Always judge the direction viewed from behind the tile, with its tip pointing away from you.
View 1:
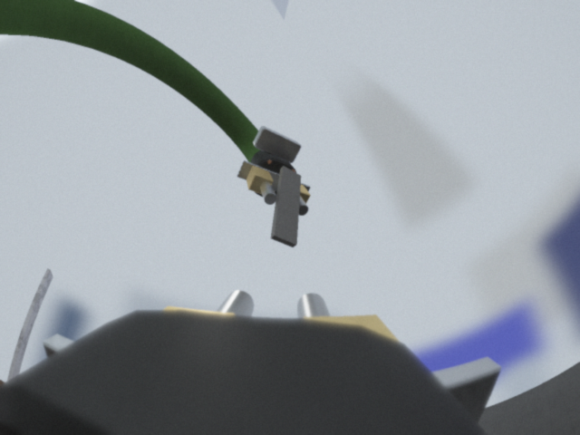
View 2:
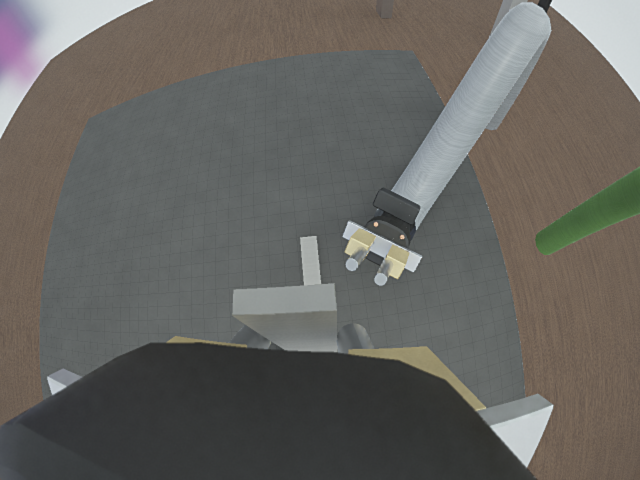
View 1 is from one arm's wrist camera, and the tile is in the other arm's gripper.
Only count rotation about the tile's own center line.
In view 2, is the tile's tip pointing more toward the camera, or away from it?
away

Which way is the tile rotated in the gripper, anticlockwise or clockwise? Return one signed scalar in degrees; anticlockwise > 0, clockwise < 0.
5
